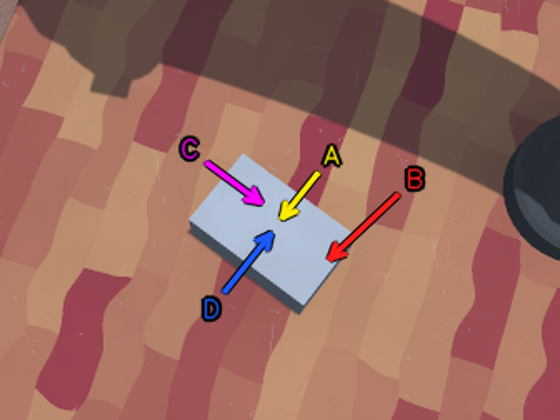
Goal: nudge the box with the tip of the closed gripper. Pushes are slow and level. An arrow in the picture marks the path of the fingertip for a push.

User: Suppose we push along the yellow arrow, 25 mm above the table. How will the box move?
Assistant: It slides along with almost no turn.

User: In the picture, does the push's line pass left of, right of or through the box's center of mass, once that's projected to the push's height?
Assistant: Through it

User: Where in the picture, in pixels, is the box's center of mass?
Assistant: [271, 235]

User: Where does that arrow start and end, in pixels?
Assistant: From [317, 173] to [282, 217]
